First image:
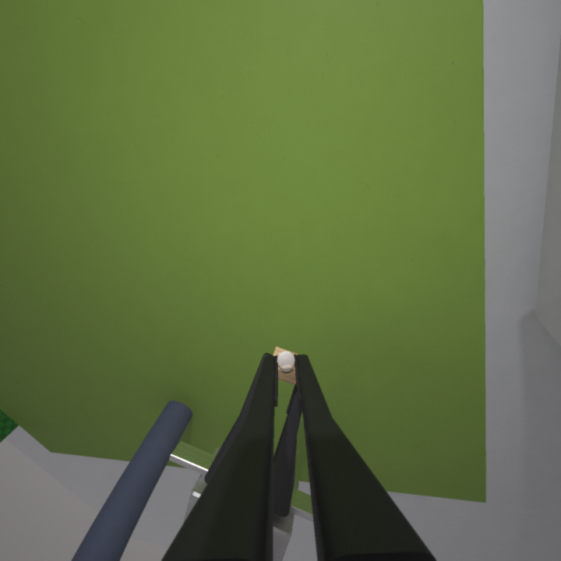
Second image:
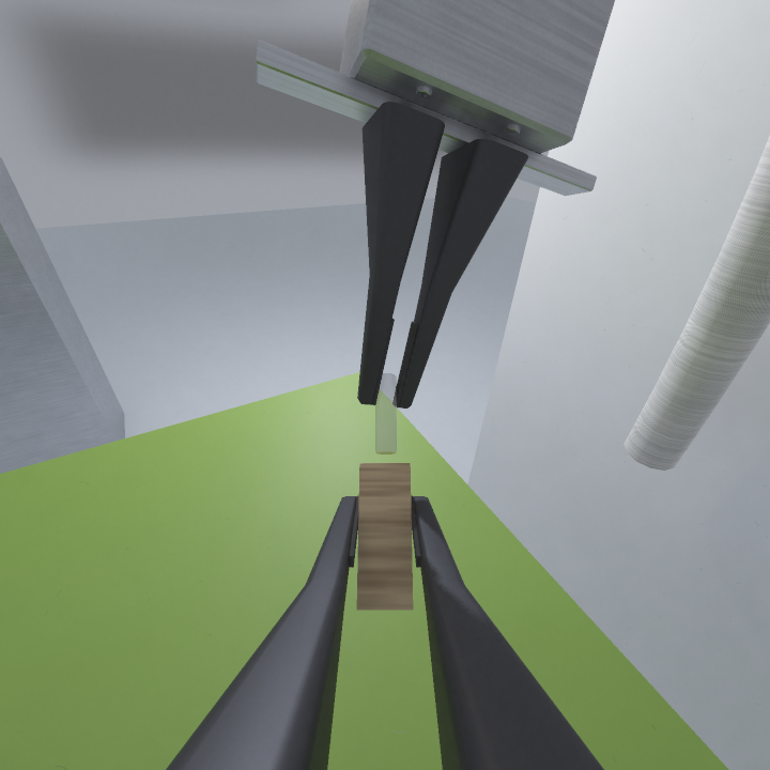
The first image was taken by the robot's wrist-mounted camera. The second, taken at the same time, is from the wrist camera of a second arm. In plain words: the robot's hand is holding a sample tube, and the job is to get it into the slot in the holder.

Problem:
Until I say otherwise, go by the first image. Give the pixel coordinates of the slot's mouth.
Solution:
(286, 365)
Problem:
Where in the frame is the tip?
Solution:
(286, 364)
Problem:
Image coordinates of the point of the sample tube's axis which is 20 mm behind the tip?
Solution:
(286, 362)
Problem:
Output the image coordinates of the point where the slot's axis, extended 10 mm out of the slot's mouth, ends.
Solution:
(286, 364)
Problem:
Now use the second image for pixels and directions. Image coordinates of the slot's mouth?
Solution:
(386, 465)
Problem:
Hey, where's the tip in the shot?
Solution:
(386, 453)
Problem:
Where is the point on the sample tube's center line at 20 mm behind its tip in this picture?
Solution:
(386, 407)
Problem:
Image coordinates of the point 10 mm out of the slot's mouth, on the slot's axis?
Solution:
(386, 441)
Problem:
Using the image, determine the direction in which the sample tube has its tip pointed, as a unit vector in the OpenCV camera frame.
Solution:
[0.00, 0.95, -0.31]
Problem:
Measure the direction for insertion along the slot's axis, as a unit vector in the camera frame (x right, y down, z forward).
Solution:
[0.00, 0.95, -0.31]
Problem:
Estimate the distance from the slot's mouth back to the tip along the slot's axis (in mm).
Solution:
5.0
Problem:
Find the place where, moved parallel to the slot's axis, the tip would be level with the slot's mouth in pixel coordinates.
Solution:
(386, 465)
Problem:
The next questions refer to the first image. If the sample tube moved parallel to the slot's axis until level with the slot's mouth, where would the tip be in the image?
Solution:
(286, 365)
